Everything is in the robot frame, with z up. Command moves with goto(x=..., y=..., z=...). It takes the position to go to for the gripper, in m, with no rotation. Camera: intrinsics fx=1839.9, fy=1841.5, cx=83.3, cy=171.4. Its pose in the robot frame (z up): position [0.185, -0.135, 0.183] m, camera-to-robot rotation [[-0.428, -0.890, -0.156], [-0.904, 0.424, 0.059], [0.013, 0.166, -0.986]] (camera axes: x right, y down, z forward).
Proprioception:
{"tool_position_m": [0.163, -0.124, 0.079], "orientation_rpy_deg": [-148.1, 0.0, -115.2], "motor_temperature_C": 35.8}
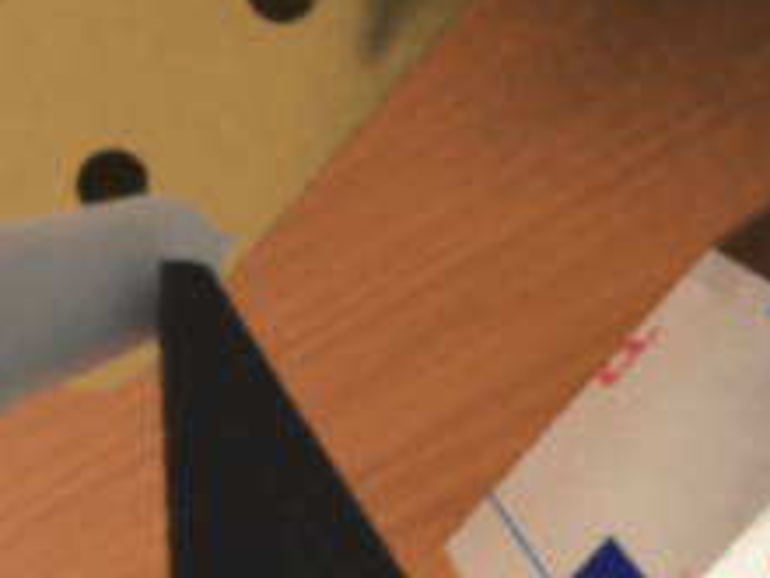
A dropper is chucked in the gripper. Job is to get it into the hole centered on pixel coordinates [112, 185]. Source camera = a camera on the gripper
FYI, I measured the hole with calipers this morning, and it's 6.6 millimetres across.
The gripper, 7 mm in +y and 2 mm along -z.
goto(x=0.163, y=-0.117, z=0.077)
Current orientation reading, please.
[-148.1, 0.0, -115.2]
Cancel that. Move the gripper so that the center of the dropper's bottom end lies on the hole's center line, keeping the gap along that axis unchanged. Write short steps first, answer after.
Now at [0.163, -0.124, 0.079]
Move by [0.004, 0.007, 0.000]
x: 0.163 + 0.004 = 0.167
y: -0.124 + 0.007 = -0.117
z: 0.079 + 0.000 = 0.079
Answer: goto(x=0.167, y=-0.117, z=0.079)
